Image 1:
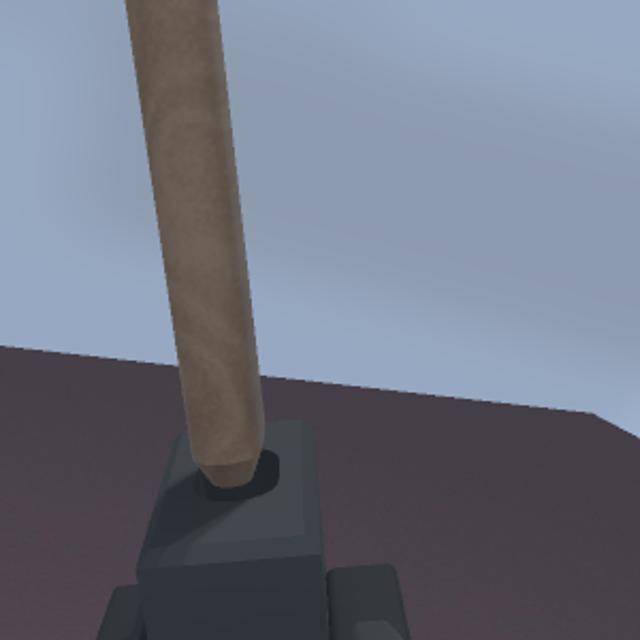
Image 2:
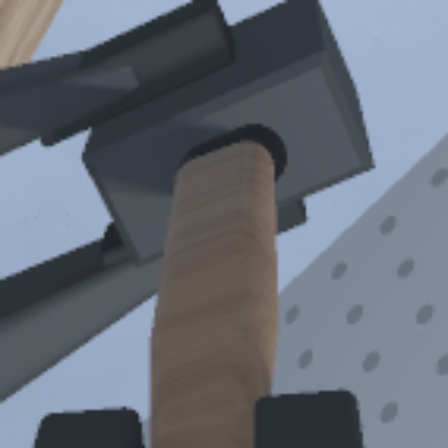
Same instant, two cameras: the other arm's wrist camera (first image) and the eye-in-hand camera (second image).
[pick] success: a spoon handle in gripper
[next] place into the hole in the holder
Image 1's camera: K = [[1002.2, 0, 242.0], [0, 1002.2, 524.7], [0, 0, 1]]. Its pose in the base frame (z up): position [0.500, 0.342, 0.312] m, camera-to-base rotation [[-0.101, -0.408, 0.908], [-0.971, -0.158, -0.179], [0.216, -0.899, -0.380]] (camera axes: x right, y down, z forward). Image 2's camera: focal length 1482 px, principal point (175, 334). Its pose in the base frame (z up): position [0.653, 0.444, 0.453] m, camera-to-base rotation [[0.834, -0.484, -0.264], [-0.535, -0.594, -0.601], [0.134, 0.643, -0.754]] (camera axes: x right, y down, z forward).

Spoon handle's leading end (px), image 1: (233, 472)
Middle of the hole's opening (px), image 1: (237, 473)
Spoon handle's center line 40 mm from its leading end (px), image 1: (187, 117)
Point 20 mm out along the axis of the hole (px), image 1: (216, 310)
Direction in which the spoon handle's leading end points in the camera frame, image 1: [0.12, 0.90, 0.42]
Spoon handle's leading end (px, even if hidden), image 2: (224, 167)
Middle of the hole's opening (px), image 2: (232, 166)
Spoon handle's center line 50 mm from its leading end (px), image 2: (216, 300)
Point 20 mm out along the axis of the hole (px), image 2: (229, 211)
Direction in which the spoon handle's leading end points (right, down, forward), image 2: [0.05, -0.41, 0.91]
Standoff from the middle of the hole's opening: 0.5 mm
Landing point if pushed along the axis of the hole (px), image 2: (224, 166)
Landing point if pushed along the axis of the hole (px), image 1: (234, 476)

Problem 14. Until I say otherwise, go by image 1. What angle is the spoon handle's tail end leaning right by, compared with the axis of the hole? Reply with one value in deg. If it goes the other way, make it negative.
0

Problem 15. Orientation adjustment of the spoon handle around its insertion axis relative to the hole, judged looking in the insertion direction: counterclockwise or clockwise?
counterclockwise

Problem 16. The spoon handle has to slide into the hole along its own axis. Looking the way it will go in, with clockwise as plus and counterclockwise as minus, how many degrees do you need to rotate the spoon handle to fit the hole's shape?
-3°

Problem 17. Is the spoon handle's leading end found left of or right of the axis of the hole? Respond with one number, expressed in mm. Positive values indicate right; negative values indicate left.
-0.5

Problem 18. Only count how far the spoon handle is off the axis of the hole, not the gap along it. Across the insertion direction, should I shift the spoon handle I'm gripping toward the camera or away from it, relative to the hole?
I should shift it away from the camera.

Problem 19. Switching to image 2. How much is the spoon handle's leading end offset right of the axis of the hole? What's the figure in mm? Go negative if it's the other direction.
-1.1
